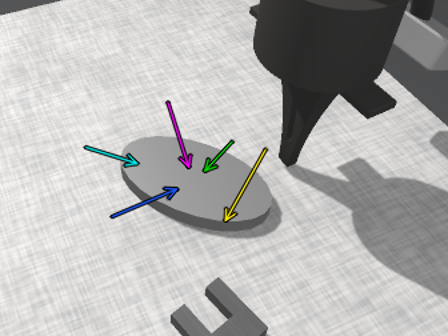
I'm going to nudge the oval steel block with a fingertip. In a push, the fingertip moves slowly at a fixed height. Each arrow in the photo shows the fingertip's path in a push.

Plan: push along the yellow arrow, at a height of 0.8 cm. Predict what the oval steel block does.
It slides, and turns clockwise by about 40° (seen from above).

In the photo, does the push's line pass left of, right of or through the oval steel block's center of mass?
Right of it

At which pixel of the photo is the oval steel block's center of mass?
[193, 181]

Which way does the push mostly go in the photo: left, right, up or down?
down
